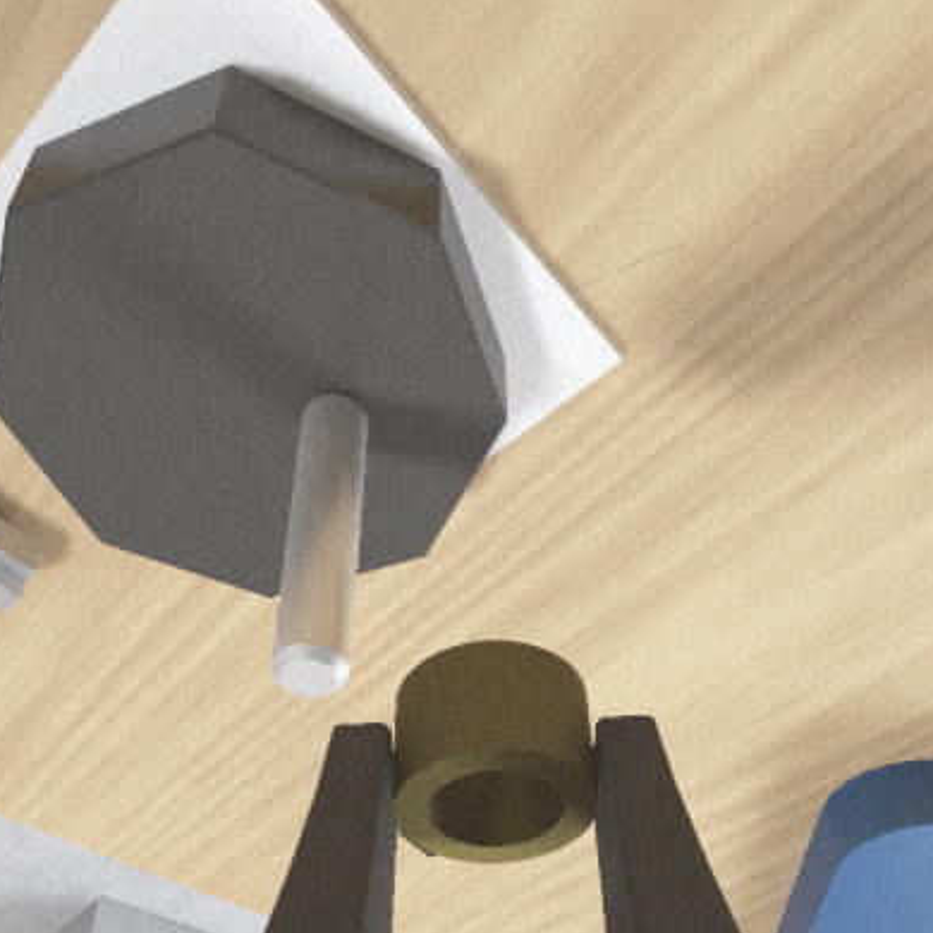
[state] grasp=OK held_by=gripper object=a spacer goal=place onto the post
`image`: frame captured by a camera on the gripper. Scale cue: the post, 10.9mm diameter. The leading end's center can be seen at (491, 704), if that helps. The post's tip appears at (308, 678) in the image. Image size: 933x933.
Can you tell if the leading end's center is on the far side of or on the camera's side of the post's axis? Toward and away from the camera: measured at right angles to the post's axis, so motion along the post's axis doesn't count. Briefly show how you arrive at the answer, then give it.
Leading end at (491, 704), post at (308, 678)
Gap along the axis ≈ 14.3 mm
Pushed straight on, it lands at (489, 619)
Its miss has a component of 68.8 px towards the camera
Scale that way ≈ 5.14 px/mm
Offset = 68.8 / 5.14 = 13.4 mm
Final answer: Camera's side
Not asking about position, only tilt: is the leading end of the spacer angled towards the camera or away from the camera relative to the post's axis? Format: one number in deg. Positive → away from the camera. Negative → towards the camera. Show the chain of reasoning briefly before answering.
If it were straight, the spacer would be seen about 50° from end-on
It's seen about 51° from end-on
Its back end leans 51 - 50 = 1° away from the camera, so its leading end points towards the camera
Final answer: -1
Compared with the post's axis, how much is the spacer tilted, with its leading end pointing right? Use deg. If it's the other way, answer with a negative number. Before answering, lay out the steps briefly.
Leading end at (491, 704)
10 mm back along its center line: (494, 770)
If it were straight, that would be at (492, 769)
The difference has a component of 1.6 px right
At about 8.52 px/mm, that's 1.6 / 8.52 = 0.2 mm
Its back end leans asin(0.2 / 10) = 1° that way, so its leading end points left
Final answer: -1
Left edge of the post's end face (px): (280, 677)
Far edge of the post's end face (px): (309, 697)
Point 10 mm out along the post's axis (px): (303, 735)
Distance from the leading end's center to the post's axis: 27.2 mm
